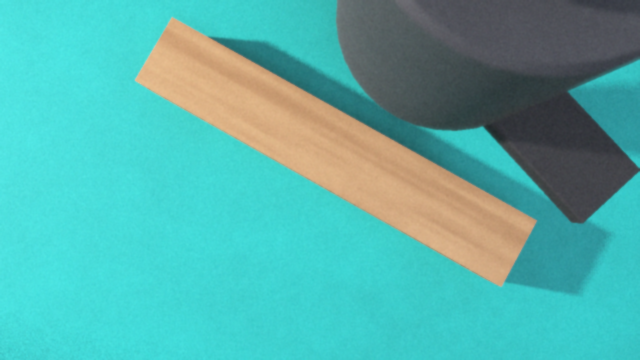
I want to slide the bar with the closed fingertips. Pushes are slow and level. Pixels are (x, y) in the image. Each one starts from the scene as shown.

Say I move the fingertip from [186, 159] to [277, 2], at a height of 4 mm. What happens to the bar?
It slides, and turns clockwise by about 35° (seen from above).

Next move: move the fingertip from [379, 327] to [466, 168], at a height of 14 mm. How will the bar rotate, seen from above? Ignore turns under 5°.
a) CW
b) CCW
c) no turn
b

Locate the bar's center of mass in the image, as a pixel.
[333, 152]
